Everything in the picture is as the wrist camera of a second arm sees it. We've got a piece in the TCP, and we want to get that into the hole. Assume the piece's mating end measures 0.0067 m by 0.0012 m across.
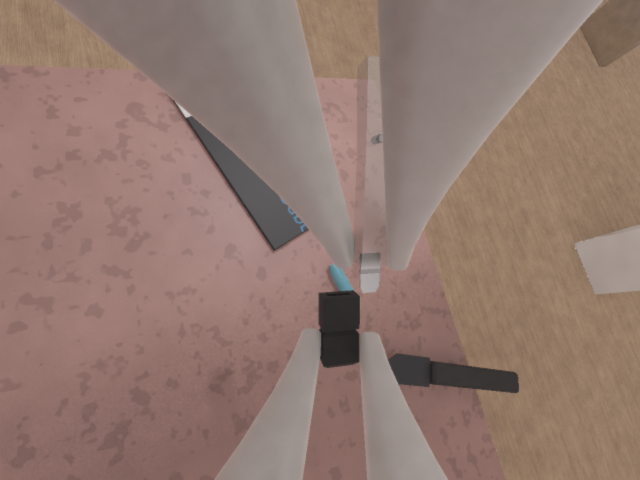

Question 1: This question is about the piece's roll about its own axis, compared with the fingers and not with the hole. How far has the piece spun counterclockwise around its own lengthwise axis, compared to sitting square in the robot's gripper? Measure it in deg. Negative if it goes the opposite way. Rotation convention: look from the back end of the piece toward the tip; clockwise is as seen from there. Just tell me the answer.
+28
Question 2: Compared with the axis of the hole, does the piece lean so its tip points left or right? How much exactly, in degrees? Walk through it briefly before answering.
Tip at (368, 292)
50 mm back along its center line: (374, 132)
If it were straight, that would be at (370, 134)
The difference has a component of 3.4 px right
At about 3.35 px/mm, that's 3.4 / 3.35 = 1.0 mm
Its back end leans asin(1.0 / 50) = 1° that way, so its tip points left
=> left, 1°
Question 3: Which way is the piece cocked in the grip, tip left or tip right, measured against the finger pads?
left
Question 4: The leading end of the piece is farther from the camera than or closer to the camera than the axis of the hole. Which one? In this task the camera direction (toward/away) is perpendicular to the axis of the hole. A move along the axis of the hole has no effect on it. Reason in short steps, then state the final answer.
Tip at (368, 292), hole at (338, 294)
Gap along the axis ≈ 0.2 mm
Pushed straight in, it lands at (368, 292)
Its miss has a component of 2.5 px farther from the camera
Scale that way ≈ 0.93 px/mm
Offset = 2.5 / 0.93 = 2.7 mm
=> farther
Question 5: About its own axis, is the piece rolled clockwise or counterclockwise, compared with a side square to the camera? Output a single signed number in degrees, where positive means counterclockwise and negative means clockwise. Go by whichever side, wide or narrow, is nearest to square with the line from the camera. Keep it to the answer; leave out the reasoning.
+24
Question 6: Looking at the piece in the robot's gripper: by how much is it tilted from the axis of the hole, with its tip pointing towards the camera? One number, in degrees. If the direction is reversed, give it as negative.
-3
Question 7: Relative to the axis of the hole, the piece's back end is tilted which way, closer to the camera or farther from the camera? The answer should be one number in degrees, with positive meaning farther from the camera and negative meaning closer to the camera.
-3
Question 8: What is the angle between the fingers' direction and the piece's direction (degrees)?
53°
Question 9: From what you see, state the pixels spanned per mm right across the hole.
3.1
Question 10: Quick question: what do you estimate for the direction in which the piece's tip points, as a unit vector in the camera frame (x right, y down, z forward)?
[-0.01, 0.98, 0.19]
